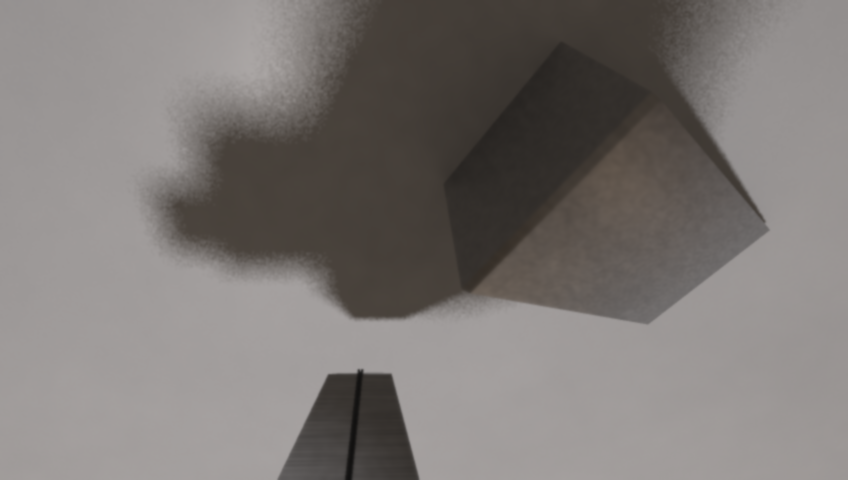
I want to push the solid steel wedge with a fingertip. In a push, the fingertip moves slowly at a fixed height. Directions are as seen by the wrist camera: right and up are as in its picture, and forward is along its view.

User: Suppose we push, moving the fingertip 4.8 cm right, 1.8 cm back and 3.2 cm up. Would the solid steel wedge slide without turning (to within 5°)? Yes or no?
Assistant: Yes
